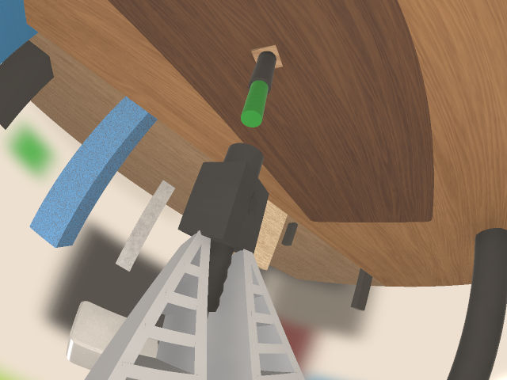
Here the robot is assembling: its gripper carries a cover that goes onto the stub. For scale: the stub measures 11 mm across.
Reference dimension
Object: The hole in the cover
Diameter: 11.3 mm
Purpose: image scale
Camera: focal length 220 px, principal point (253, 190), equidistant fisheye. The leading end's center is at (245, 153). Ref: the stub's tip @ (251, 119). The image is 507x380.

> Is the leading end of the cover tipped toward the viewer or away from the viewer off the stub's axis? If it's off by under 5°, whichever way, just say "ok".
Toward
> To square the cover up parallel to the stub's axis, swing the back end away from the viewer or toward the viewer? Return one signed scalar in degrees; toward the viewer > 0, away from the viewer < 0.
11
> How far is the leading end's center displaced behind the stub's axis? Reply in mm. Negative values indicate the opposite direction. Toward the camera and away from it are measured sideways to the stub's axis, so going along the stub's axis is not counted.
-2.5
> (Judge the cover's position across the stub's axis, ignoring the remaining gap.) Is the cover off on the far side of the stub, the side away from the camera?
No
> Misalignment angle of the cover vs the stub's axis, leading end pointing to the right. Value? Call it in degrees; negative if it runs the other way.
4
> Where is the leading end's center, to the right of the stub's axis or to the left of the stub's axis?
Right
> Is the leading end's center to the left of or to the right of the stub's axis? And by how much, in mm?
1.4 mm right
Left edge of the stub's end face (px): (240, 116)
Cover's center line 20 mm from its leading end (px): (232, 197)
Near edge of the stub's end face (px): (253, 110)
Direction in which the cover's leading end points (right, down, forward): [0.25, -0.89, 0.39]
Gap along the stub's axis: 26.8 mm
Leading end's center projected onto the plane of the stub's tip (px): (254, 115)
